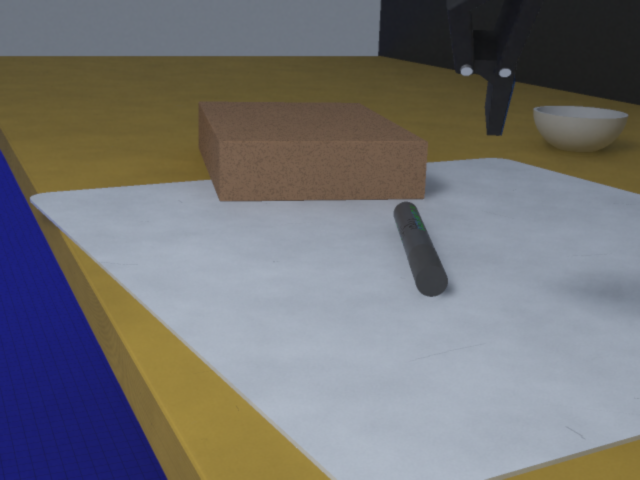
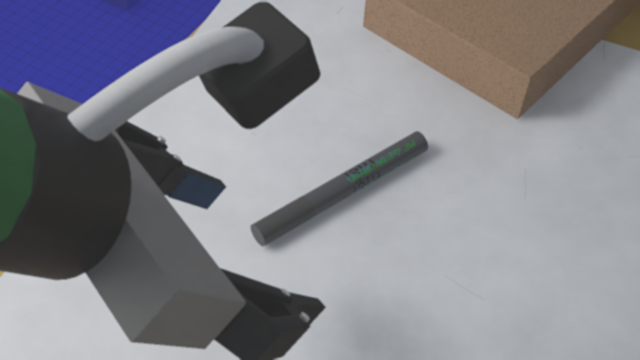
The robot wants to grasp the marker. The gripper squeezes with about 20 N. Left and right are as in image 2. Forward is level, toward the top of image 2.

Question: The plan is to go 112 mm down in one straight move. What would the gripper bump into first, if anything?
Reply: The table
